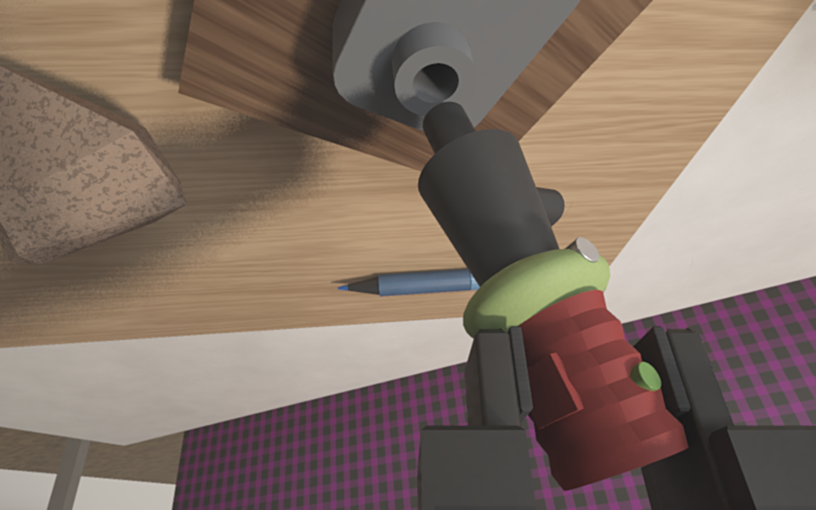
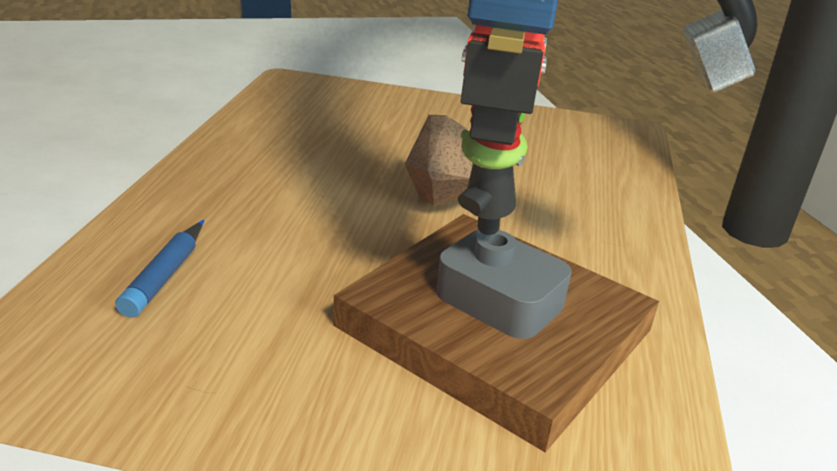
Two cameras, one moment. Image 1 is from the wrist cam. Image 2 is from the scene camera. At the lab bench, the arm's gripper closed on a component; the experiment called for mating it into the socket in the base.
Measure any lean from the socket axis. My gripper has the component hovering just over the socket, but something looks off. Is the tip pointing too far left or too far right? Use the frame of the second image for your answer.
Too far right.
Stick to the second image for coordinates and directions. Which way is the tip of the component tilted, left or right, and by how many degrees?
Right, 3 degrees
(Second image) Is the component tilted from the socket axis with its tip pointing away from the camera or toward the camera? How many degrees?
13° away
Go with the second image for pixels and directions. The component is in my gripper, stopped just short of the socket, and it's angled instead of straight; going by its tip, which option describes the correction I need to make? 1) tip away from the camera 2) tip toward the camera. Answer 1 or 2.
2
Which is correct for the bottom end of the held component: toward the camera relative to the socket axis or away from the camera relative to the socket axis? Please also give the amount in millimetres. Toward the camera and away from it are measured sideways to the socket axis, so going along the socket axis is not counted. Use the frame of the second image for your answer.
1 mm toward
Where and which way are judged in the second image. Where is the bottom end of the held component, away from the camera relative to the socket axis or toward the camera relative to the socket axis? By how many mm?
1 mm toward
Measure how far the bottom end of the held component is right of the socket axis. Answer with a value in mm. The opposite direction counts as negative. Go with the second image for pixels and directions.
-6
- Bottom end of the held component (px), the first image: [442, 118]
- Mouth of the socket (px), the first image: [435, 83]
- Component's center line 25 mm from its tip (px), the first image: [476, 184]
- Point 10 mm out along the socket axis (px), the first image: [440, 106]
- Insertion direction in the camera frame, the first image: [-0.09, -0.84, 0.54]
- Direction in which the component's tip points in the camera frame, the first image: [-0.31, -0.82, 0.47]
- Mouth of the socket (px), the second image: [496, 240]
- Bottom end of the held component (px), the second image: [488, 227]
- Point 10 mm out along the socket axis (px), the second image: [498, 225]
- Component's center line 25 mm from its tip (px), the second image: [490, 195]
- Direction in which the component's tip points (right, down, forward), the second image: [0.01, 0.71, 0.70]
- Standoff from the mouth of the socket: 8 mm
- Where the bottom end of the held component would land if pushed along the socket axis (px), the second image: [486, 239]
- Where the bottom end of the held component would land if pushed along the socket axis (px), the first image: [439, 99]
